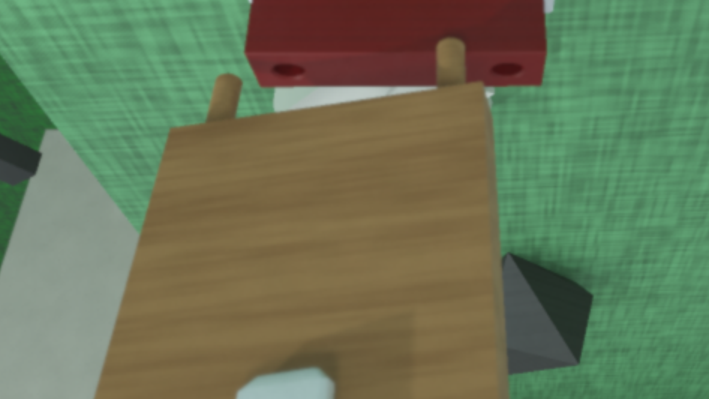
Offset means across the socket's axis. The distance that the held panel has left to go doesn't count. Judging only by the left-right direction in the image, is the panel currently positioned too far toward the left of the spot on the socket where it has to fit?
Yes
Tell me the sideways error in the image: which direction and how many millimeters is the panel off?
Left, 12.1 mm
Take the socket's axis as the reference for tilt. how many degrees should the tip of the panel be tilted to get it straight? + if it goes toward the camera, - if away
+16°
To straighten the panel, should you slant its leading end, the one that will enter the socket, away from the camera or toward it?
toward
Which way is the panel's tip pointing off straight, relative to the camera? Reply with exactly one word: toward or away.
away
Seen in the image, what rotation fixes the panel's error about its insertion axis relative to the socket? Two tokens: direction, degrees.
clockwise 11
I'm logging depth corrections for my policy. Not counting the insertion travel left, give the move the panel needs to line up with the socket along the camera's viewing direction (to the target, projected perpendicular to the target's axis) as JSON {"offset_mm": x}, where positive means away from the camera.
{"offset_mm": 7.2}
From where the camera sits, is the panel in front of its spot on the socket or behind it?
in front
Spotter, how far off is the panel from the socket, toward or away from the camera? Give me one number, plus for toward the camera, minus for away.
+7.2 mm
